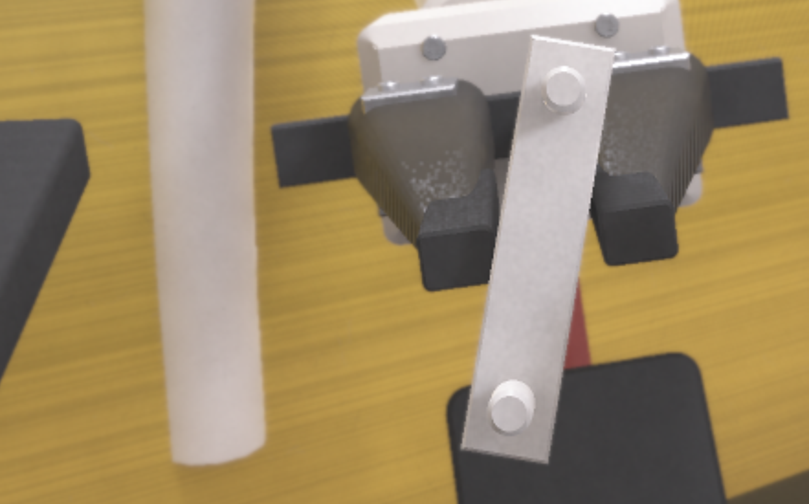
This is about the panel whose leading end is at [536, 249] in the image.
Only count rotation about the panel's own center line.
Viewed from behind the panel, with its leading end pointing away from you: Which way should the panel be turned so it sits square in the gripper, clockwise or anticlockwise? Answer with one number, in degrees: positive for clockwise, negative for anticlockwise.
17.1
